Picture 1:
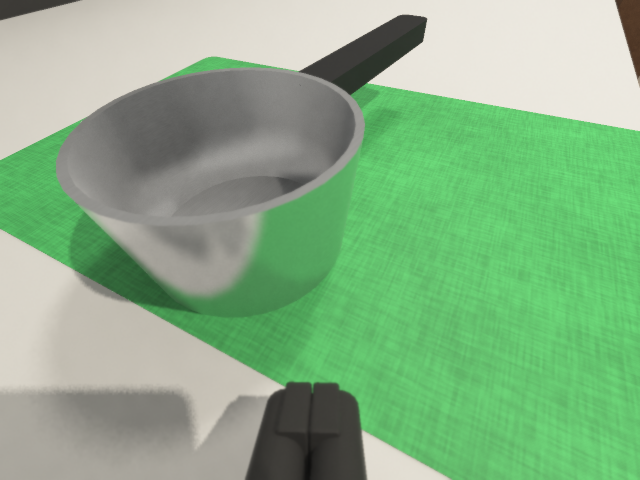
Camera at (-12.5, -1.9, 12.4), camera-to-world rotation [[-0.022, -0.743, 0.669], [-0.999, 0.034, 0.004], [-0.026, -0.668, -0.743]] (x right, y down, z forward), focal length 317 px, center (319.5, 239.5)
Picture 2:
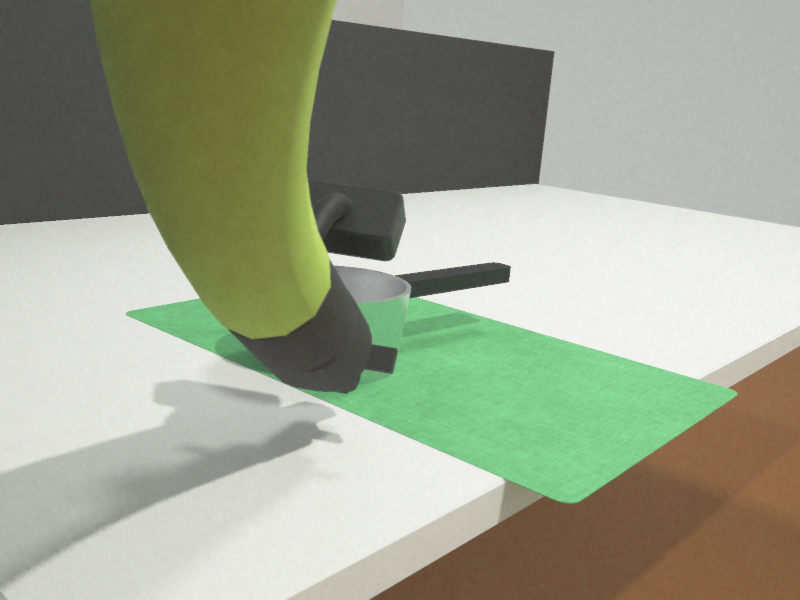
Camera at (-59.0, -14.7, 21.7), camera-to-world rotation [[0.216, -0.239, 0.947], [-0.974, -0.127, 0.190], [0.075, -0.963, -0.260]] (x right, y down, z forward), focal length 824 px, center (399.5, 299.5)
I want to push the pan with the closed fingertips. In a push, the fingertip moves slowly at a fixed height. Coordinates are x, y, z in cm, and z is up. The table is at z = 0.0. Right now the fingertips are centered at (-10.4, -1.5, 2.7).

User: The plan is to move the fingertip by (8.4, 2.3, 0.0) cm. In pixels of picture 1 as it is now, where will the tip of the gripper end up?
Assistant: (261, 211)

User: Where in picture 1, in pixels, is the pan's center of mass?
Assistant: (254, 184)

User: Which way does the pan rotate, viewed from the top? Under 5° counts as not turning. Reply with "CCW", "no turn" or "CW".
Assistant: no turn
